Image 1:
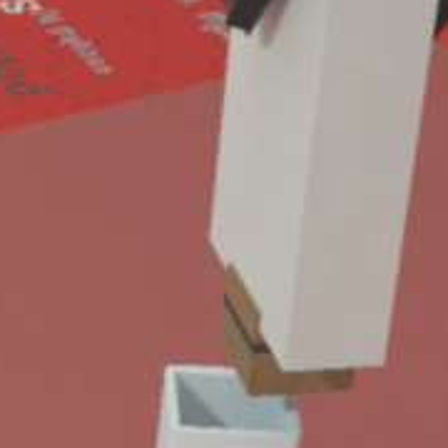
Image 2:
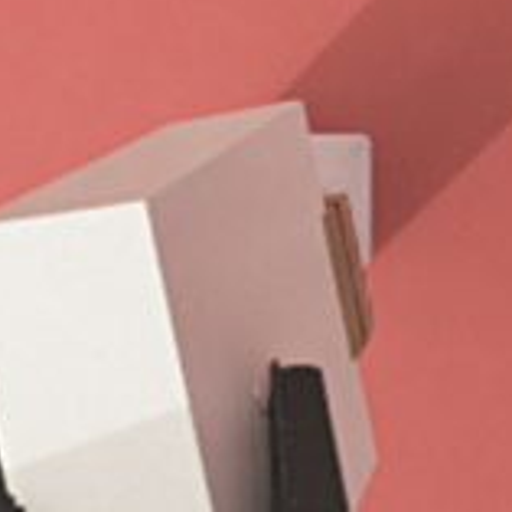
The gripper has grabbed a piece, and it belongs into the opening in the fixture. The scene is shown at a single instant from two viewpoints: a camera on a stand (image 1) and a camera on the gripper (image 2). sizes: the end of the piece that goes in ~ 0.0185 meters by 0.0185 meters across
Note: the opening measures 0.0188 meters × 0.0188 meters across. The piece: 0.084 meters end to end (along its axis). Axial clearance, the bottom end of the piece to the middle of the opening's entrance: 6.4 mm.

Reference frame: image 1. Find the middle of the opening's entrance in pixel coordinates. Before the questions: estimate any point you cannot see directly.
(231, 400)
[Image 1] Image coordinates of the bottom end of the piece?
(284, 368)
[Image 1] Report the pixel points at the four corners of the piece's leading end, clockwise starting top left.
(222, 346), (318, 339), (348, 390), (248, 397)
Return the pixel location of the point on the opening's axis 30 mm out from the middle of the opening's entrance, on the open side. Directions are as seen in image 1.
(250, 251)
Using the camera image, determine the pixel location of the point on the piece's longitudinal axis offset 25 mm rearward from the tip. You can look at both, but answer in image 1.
(300, 242)
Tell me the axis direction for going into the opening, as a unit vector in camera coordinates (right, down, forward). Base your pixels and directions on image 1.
[0.02, 0.84, 0.54]
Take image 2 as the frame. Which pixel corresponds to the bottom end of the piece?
(294, 270)
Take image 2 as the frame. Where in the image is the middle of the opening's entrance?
(240, 267)
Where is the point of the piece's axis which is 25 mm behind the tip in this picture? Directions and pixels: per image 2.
(254, 316)
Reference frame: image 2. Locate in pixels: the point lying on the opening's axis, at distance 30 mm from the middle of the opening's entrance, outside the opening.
(188, 320)
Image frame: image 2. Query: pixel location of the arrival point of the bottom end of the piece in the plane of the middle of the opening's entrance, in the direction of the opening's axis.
(302, 259)
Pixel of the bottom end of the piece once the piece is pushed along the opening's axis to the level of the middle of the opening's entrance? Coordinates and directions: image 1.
(280, 399)
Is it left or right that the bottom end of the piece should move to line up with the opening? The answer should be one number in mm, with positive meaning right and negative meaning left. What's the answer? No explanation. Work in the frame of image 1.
-8
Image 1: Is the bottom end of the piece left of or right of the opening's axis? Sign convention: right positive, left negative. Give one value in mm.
+8
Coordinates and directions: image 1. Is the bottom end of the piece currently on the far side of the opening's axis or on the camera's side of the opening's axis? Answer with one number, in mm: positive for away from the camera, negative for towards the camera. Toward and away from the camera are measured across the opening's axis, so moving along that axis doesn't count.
+2
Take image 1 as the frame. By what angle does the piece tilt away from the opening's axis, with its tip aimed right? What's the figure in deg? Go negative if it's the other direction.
+1
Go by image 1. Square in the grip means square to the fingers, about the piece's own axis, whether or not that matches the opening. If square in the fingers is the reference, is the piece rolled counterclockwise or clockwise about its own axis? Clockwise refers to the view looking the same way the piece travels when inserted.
counterclockwise
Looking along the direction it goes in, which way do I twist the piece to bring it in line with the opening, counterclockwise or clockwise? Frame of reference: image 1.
Twist it 12° clockwise.
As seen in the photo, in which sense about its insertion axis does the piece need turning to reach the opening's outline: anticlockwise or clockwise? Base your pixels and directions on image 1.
clockwise
